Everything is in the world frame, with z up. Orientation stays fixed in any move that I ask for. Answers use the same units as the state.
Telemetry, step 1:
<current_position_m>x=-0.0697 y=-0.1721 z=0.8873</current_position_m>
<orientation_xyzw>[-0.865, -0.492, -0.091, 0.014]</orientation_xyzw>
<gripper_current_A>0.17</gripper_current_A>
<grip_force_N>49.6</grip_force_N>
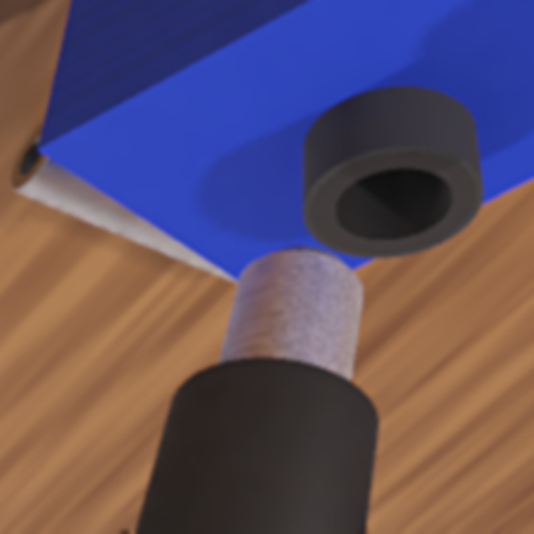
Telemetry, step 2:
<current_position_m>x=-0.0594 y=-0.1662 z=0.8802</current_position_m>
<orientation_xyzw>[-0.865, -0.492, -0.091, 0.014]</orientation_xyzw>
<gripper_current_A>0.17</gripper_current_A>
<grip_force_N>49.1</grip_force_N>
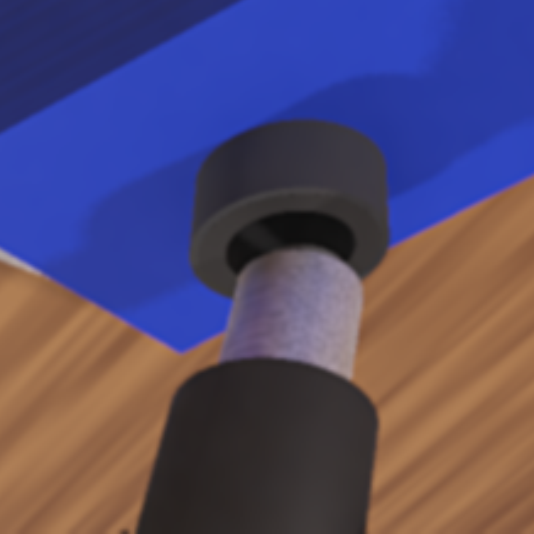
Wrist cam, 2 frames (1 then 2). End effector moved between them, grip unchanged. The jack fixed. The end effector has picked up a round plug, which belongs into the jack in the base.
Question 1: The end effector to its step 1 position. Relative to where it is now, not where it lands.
x=-0.0103 y=-0.0059 z=0.0071

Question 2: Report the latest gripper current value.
0.17 A

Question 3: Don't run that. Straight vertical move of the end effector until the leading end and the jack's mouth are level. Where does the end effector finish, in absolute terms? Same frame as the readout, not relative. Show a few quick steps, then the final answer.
Now at x=-0.0594 y=-0.1662 z=0.8802
Move by x=0.0000 y=0.0000 z=-0.0009
x: -0.0594 + 0.0000 = -0.0594
y: -0.1662 + 0.0000 = -0.1662
z: 0.8802 - 0.0009 = 0.8793
Answer: x=-0.0594 y=-0.1662 z=0.8793
